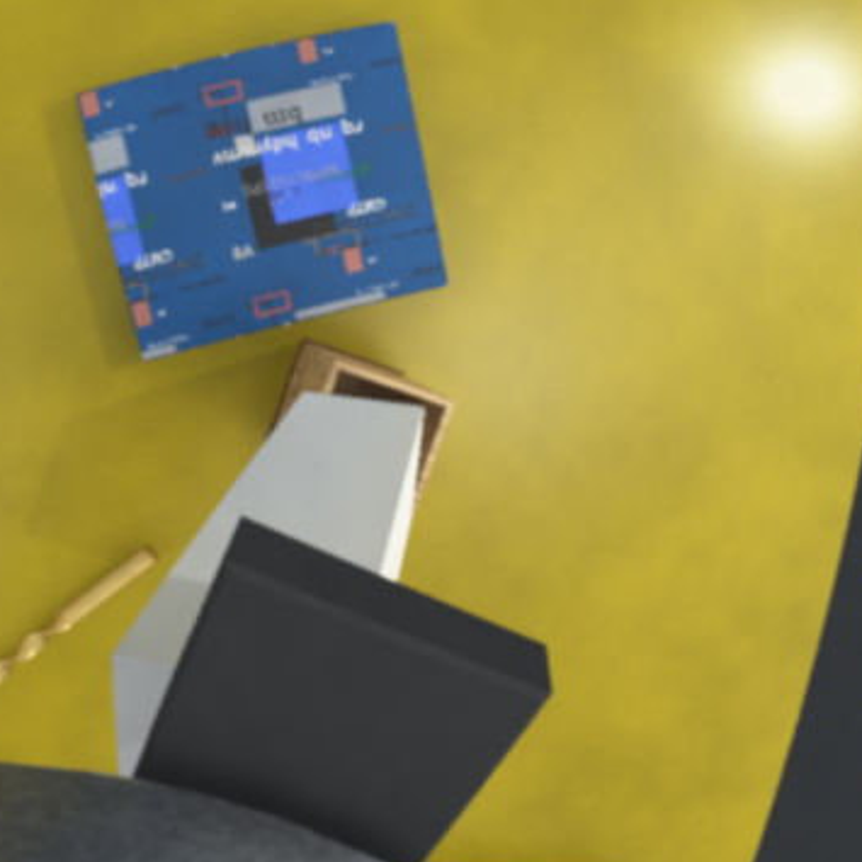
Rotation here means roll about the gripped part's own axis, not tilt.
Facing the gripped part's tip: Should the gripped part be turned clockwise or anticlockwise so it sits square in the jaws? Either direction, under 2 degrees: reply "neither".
Anticlockwise

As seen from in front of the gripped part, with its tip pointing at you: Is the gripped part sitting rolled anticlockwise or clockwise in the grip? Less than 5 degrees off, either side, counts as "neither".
Clockwise

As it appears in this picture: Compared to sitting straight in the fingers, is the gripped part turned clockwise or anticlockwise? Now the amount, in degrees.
19.9 degrees anticlockwise
